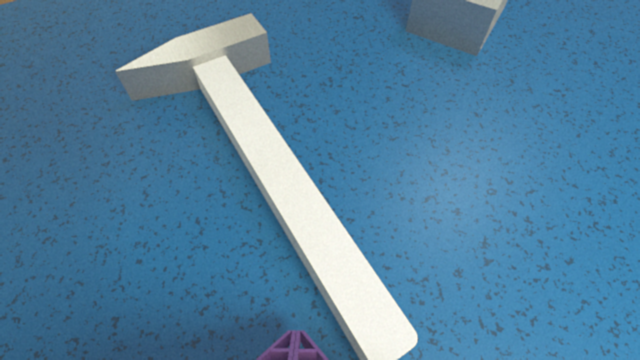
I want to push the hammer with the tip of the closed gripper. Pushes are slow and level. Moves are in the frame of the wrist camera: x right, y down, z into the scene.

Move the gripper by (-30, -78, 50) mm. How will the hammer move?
It slides along with almost no turn.
